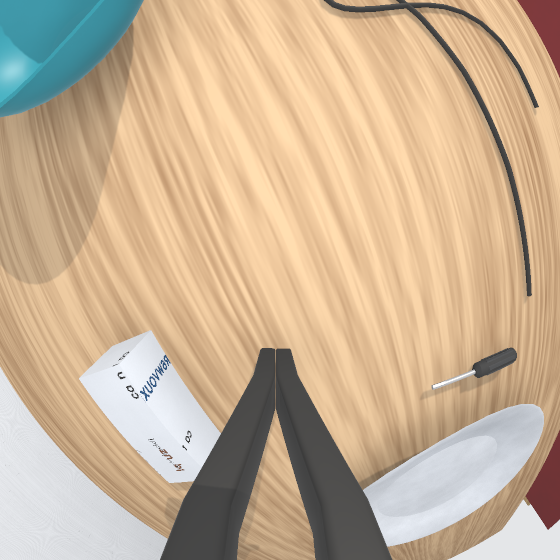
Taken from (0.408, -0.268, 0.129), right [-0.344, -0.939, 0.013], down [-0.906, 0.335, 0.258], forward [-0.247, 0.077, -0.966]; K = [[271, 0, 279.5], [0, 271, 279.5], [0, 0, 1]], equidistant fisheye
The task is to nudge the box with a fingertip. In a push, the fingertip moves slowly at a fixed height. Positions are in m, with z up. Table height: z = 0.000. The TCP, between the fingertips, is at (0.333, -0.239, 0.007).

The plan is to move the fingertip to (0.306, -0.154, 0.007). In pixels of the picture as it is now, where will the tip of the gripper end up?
(170, 428)

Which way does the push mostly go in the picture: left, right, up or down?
left

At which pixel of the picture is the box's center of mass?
(157, 414)

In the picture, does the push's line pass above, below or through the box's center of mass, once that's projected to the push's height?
Below it

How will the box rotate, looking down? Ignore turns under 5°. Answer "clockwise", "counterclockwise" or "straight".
clockwise
